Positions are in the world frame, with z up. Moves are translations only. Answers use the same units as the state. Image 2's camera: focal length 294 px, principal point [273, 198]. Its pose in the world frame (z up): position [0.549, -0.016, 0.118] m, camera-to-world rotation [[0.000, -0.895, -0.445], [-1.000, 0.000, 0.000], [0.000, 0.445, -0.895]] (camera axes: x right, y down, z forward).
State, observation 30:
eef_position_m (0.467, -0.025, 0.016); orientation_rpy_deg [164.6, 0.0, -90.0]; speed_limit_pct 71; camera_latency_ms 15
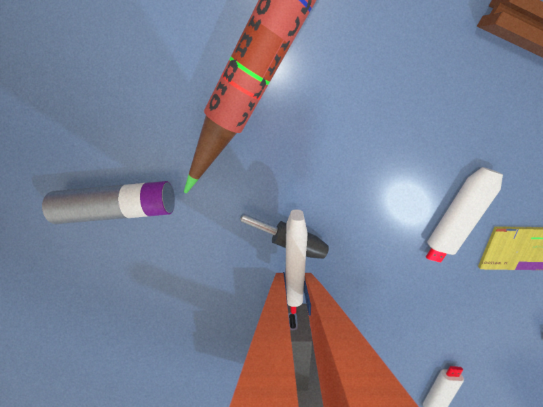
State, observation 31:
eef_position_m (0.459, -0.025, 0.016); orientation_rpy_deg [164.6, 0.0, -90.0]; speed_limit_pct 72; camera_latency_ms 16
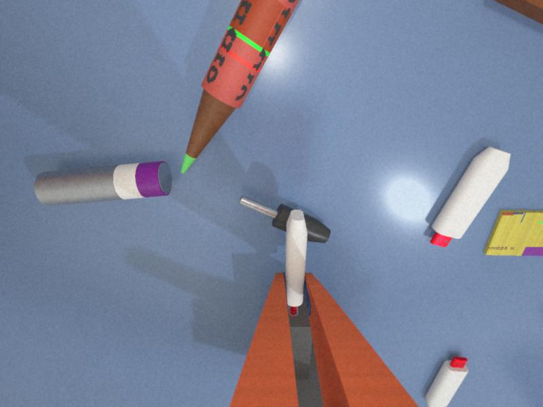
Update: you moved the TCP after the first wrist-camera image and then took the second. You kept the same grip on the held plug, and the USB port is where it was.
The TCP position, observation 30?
(0.467, -0.025, 0.016)
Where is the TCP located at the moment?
(0.459, -0.025, 0.016)
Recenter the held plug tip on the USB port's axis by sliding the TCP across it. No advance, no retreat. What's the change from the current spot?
(0.000, 0.000, 0.000)
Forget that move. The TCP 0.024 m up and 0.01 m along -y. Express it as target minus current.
(0.000, -0.010, 0.024)
